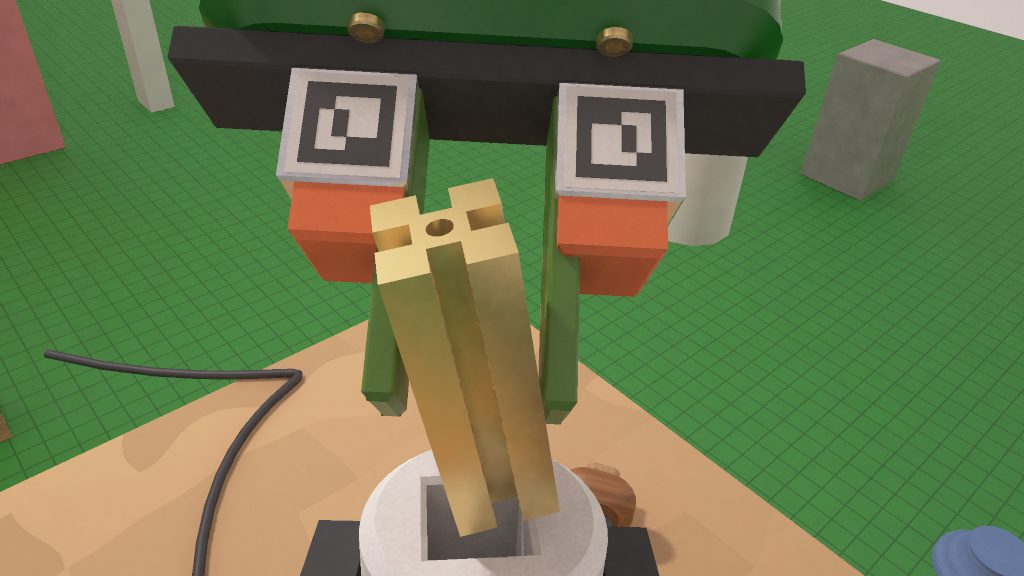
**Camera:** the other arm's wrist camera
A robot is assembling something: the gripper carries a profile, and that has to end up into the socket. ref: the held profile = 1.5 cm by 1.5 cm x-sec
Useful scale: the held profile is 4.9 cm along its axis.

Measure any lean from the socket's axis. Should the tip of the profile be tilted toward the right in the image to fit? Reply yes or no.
no

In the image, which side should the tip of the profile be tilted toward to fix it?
Left

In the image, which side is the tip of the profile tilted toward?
Right

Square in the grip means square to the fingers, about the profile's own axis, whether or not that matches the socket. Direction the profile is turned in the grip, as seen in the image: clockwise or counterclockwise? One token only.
counterclockwise

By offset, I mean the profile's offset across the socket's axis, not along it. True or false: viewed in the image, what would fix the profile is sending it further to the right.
False

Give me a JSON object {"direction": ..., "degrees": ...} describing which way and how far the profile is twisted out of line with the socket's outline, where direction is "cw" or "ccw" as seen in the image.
{"direction": "ccw", "degrees": 5}

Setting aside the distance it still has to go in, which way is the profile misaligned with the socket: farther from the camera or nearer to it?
Farther

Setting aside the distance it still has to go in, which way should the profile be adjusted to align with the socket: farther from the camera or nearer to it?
Nearer

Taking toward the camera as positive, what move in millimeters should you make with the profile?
1.4 mm

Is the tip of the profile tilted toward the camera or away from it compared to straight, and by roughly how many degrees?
Away from the camera, 13°
